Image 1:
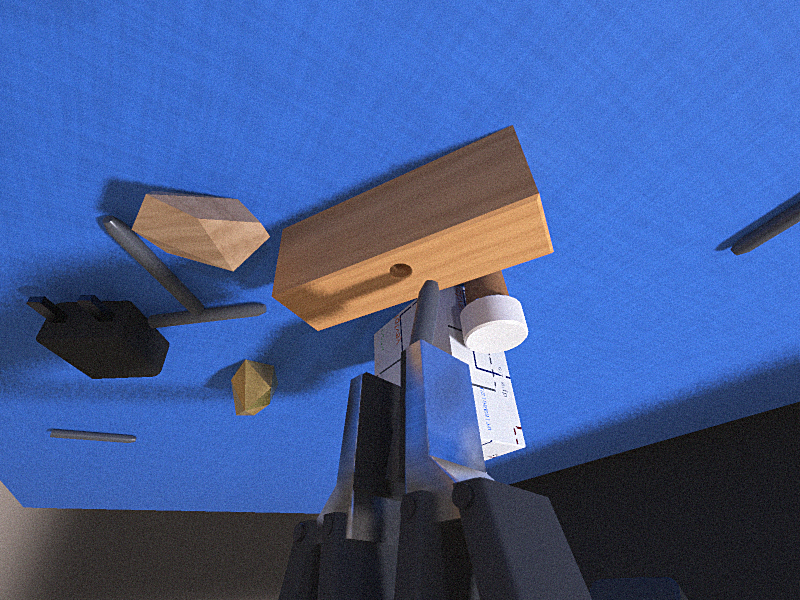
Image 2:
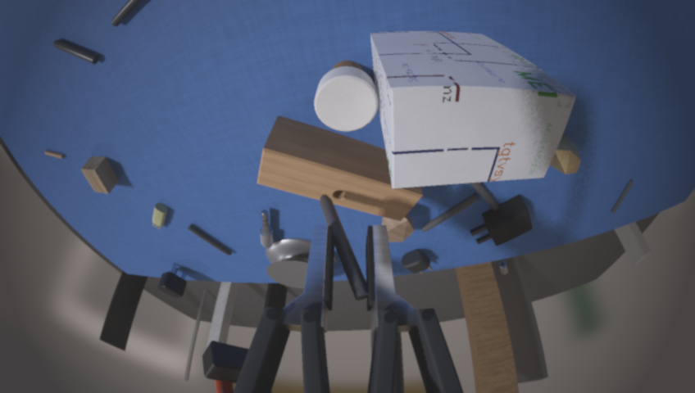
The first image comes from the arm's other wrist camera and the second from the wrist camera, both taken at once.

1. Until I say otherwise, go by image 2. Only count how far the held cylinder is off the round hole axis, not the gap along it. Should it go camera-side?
No.
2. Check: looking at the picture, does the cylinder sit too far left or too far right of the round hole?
Too far left
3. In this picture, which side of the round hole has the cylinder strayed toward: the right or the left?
It has strayed toward the left.
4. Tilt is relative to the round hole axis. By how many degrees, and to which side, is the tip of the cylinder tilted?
20° to the left
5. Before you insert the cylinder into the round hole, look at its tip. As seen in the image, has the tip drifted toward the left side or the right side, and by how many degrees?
The left side, 20 degrees
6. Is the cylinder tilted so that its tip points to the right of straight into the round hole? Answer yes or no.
no
